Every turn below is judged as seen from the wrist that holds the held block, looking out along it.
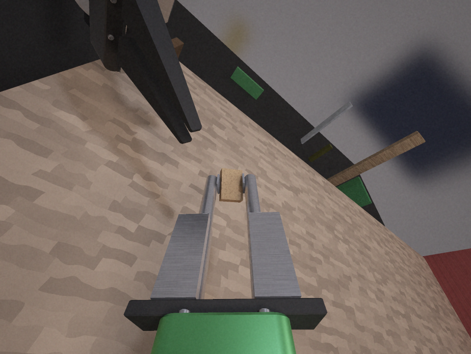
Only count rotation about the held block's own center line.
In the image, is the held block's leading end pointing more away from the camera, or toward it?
away
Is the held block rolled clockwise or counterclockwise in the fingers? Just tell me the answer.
clockwise
